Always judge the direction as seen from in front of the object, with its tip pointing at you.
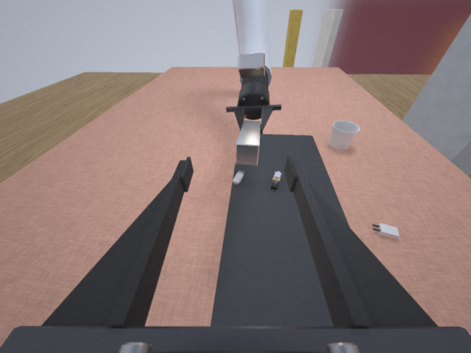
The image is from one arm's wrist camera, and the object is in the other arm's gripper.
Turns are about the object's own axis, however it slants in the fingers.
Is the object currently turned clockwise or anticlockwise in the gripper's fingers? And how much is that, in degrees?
5.6° clockwise
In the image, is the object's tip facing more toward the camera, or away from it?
Toward
